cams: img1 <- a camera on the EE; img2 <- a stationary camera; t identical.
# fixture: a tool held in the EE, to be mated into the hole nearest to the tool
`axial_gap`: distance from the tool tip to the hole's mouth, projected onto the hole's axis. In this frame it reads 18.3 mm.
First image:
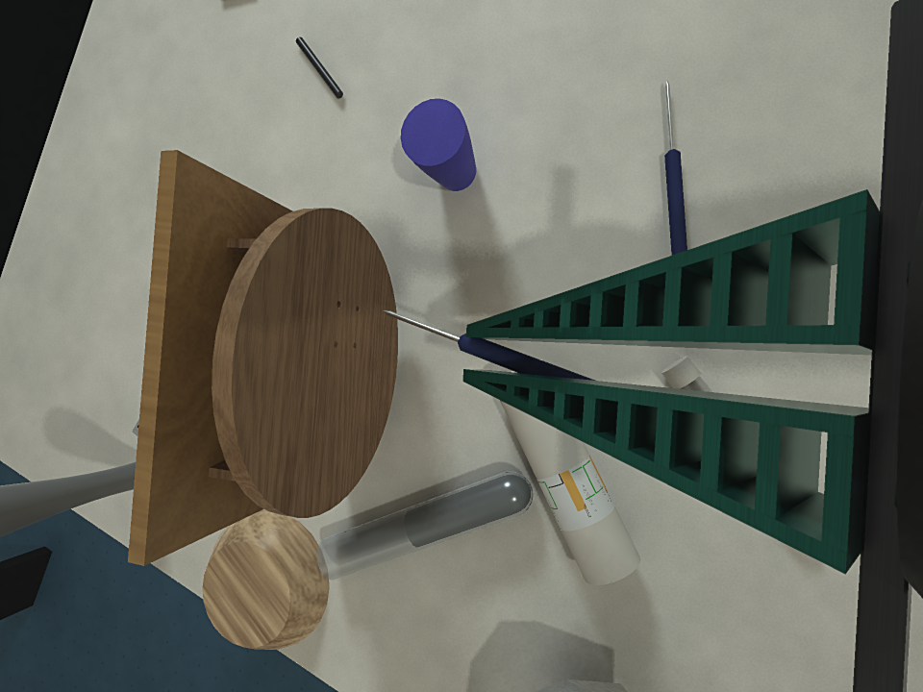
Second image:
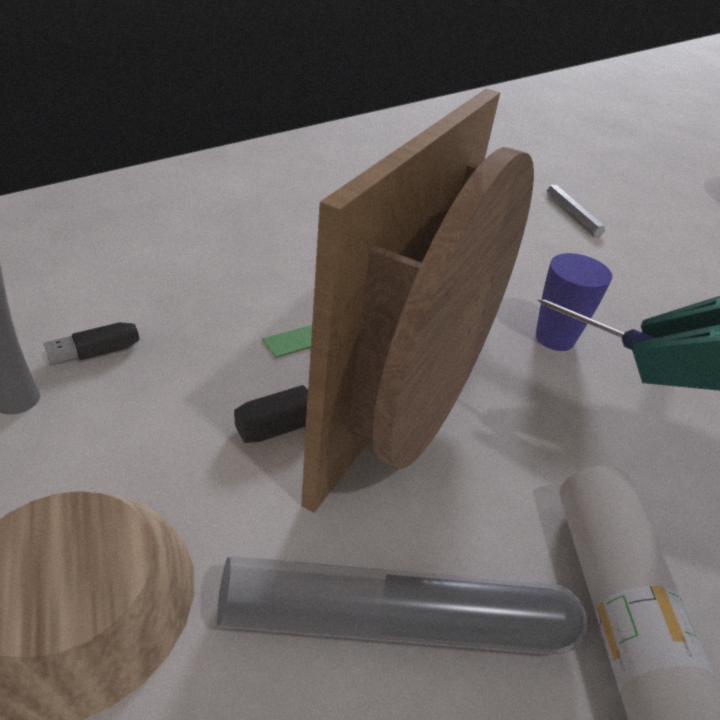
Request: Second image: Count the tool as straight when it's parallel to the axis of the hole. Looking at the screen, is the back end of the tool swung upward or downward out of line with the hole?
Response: downward
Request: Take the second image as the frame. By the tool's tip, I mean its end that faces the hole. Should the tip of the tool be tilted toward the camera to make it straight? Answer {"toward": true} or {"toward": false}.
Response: {"toward": true}
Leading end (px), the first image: (382, 310)
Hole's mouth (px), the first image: (338, 304)
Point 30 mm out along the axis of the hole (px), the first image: (411, 307)
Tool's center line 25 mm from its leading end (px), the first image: (439, 332)
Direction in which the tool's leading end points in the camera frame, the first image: [-0.87, -0.33, 0.36]
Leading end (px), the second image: (537, 299)
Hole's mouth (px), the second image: (492, 279)
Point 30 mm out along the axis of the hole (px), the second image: (570, 307)
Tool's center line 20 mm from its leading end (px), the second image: (587, 320)
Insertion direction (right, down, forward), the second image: [-0.87, -0.38, 0.31]
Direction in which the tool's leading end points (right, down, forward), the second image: [-0.70, -0.42, 0.57]
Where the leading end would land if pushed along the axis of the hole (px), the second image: (490, 282)
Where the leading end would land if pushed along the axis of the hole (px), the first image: (339, 308)
